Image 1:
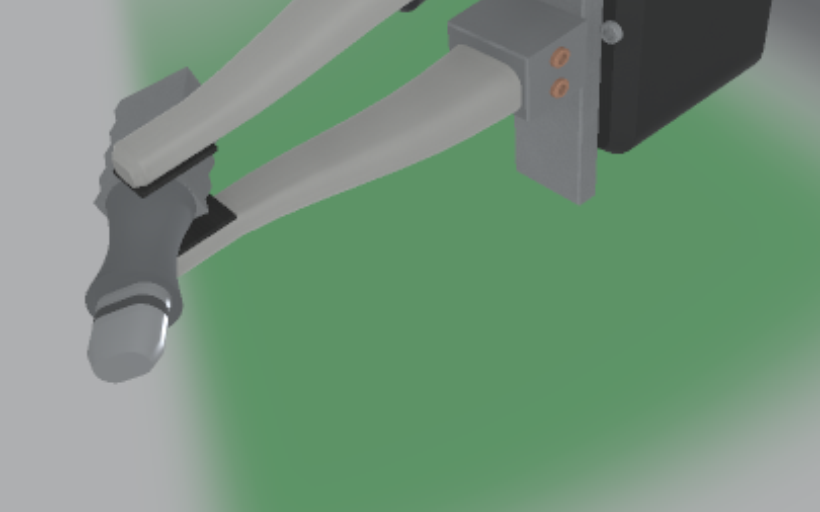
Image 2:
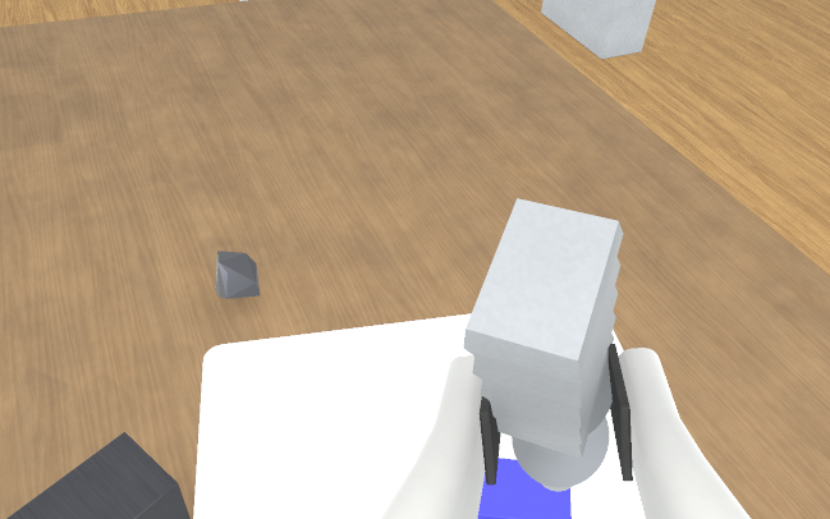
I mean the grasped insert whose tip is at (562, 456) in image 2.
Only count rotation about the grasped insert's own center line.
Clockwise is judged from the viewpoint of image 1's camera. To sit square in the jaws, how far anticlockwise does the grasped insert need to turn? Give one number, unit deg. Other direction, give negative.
-19.6
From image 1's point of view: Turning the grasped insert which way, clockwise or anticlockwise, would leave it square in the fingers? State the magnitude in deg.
19.6 degrees clockwise
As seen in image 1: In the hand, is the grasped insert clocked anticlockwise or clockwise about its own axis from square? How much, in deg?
19.6 degrees anticlockwise
